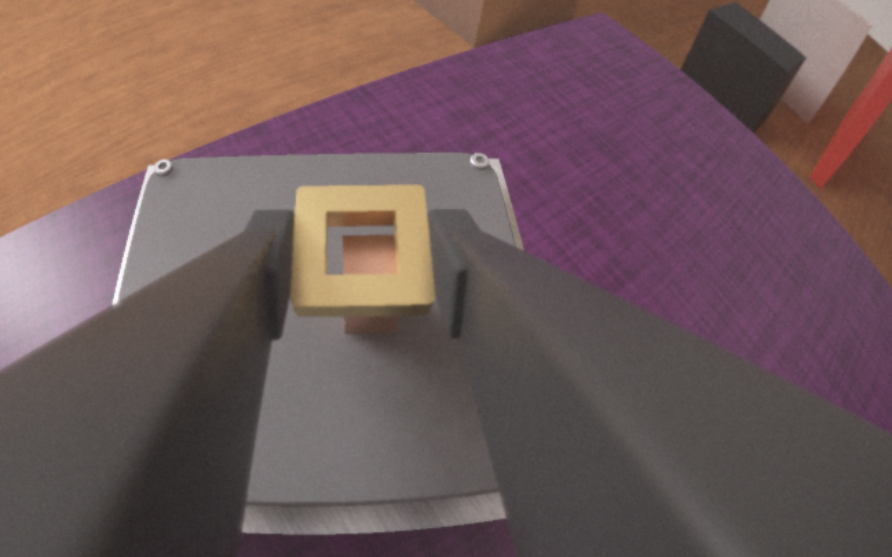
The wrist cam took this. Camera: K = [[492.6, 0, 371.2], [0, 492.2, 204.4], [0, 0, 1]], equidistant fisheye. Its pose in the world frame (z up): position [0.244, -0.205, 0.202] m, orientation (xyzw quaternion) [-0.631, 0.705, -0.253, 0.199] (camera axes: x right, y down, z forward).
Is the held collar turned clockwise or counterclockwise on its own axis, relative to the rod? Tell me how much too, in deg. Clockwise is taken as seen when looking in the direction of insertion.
Clockwise, 1 degree
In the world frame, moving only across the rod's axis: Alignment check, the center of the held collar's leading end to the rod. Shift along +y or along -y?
-y
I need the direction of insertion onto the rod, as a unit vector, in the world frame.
[0.00, 0.00, -1.00]
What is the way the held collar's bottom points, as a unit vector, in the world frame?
[0.07, -0.03, -1.00]
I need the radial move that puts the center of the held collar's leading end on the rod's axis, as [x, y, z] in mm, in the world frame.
[-0.3, -2.6, 0.0]
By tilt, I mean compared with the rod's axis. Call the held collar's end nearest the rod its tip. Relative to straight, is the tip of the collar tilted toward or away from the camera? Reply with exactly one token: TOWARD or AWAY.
AWAY
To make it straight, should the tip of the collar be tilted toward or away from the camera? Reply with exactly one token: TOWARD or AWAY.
TOWARD
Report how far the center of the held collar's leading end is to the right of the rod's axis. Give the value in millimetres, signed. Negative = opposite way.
-2.7
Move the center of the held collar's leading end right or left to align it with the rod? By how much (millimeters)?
Right, 2.7 mm
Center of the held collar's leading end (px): (361, 256)
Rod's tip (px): (373, 259)
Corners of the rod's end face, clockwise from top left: (342, 235), (400, 234), (406, 285), (343, 287)
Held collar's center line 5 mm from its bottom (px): (361, 245)
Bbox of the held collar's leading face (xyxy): [294, 201, 431, 317]
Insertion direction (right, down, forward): [-0.04, 0.61, 0.79]
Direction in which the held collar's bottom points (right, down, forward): [-0.02, 0.55, 0.84]
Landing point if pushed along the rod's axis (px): (361, 259)
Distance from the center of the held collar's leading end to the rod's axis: 2.7 mm
